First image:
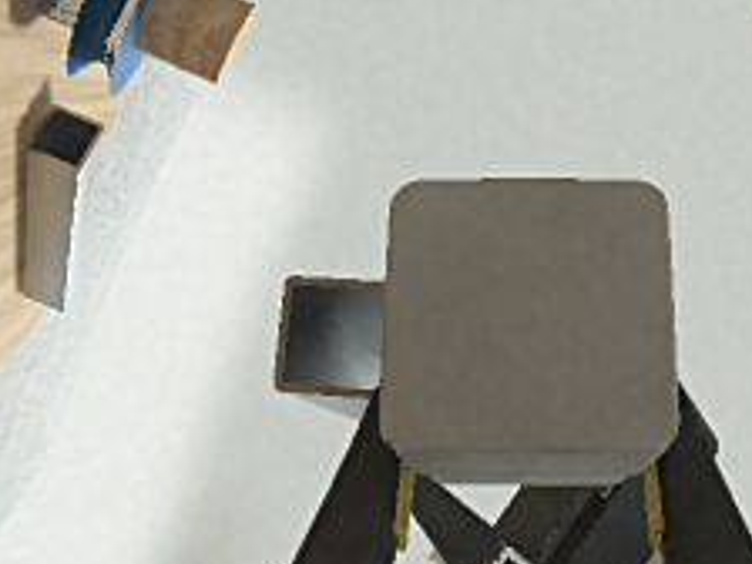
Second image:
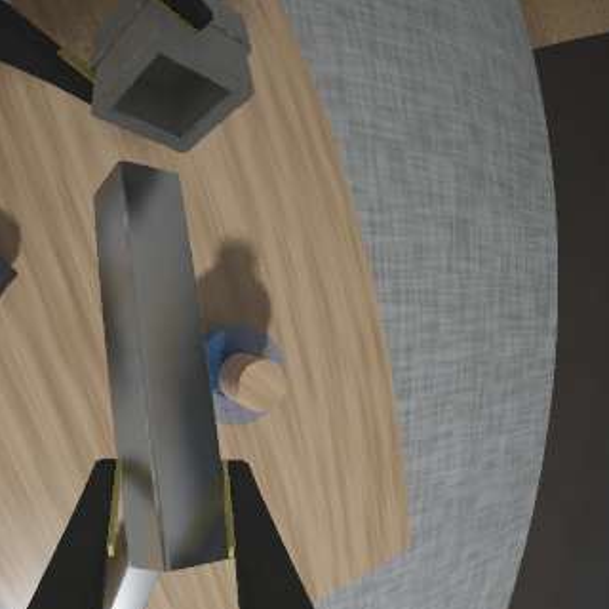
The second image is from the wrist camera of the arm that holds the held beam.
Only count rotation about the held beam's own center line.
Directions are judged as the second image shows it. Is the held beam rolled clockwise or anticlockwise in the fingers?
clockwise
